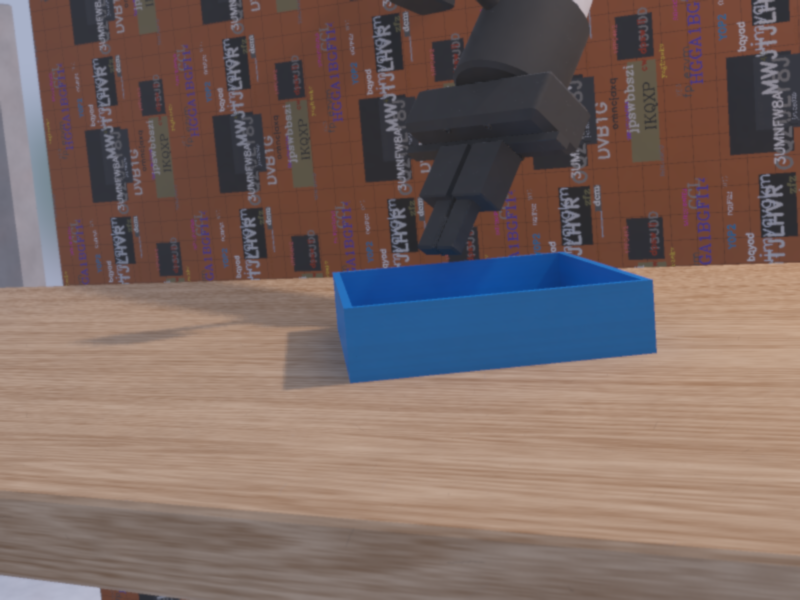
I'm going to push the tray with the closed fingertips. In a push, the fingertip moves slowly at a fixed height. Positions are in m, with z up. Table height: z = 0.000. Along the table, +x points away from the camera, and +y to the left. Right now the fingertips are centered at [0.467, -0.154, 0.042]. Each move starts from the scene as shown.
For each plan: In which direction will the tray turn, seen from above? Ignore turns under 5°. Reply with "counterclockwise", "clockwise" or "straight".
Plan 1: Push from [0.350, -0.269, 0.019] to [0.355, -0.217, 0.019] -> clockwise
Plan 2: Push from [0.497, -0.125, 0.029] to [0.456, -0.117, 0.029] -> counterclockwise
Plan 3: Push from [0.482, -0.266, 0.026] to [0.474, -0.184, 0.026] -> counterclockwise
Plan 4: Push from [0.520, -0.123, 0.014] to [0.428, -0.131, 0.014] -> counterclockwise
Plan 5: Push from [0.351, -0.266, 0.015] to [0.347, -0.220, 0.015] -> clockwise
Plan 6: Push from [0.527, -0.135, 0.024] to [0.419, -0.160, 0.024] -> straight
